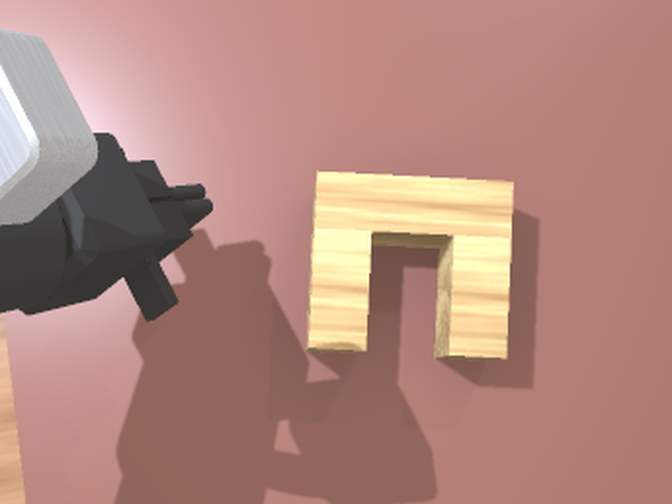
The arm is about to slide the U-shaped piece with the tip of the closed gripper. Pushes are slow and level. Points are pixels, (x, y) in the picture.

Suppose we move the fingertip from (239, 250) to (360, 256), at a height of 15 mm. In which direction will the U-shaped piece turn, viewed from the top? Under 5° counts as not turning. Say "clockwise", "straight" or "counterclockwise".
straight
